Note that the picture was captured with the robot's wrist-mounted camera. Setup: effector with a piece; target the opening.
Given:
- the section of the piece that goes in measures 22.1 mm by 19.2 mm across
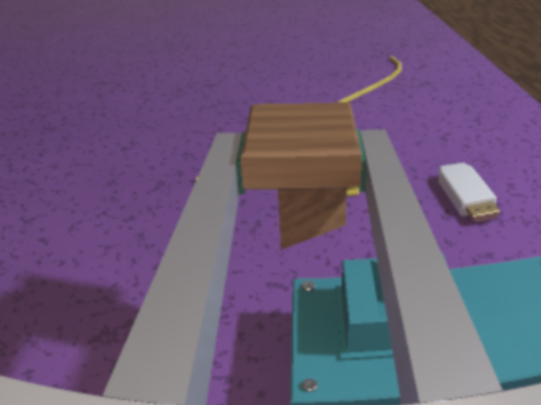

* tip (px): (303, 229)
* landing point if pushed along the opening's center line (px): (304, 275)

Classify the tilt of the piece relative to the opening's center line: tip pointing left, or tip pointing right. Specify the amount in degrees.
0°
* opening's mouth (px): (400, 285)
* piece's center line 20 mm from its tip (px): (301, 175)

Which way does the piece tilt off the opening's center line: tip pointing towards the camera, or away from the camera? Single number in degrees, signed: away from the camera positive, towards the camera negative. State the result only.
1

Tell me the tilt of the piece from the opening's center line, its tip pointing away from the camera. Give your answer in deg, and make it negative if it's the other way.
1

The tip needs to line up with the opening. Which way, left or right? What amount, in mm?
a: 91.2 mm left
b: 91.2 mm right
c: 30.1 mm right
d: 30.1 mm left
c

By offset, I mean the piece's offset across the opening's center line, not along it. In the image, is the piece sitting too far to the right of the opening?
No

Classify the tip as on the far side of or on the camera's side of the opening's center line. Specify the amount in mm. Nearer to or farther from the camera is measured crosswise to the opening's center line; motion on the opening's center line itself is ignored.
4.2 mm to the far side

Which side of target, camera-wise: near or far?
Far.
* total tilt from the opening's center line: 1°
